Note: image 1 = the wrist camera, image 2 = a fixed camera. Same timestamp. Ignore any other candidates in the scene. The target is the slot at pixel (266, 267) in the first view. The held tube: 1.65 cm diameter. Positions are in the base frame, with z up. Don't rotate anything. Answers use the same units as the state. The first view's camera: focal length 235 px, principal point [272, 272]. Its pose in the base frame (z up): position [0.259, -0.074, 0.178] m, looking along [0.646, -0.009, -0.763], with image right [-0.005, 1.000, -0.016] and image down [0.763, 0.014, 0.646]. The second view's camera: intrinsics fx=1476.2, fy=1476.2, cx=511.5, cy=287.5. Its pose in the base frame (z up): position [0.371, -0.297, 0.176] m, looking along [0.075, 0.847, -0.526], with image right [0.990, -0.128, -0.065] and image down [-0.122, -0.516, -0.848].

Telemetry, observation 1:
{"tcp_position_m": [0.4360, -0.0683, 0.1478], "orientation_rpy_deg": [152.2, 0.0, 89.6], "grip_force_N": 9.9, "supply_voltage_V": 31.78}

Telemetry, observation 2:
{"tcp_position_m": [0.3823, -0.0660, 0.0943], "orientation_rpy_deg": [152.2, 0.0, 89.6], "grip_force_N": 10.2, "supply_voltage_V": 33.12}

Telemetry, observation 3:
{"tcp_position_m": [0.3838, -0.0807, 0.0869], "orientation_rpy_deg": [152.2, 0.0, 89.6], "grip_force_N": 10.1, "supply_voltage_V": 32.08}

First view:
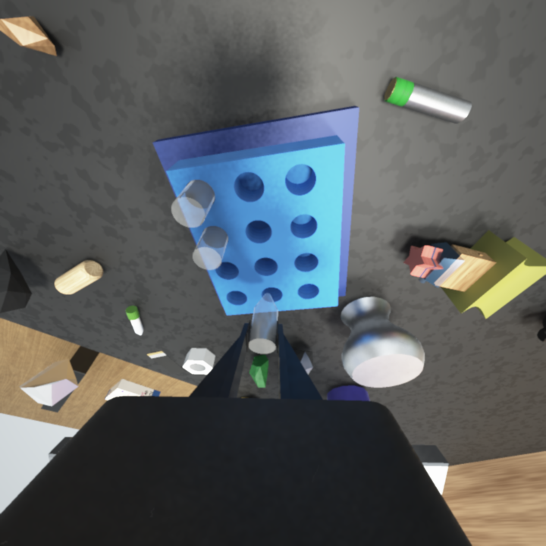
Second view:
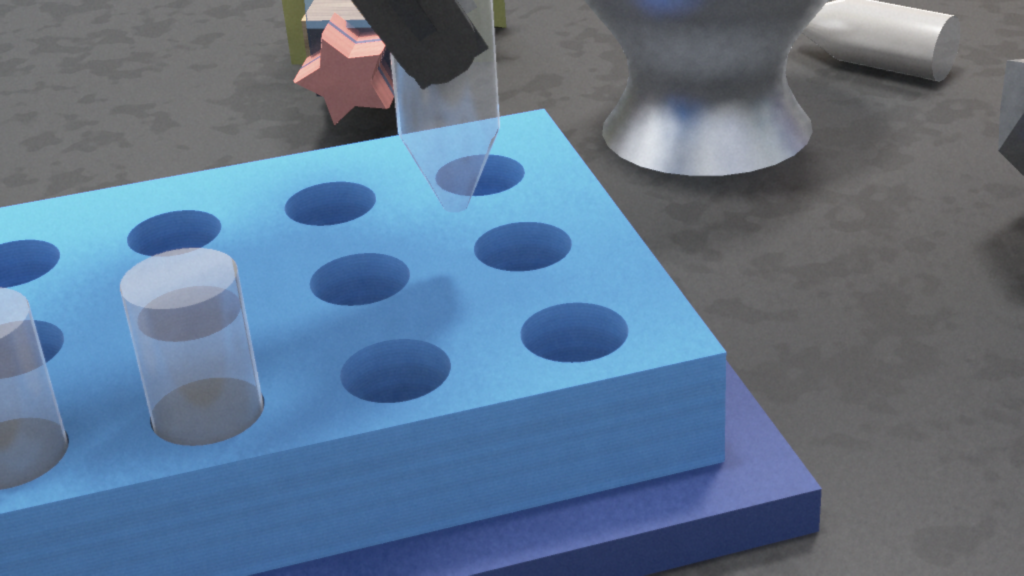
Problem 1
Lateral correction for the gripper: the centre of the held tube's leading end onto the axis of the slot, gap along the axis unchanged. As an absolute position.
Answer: [0.3664, -0.0821, 0.0869]

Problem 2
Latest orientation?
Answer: [152.2, 0.0, 89.6]
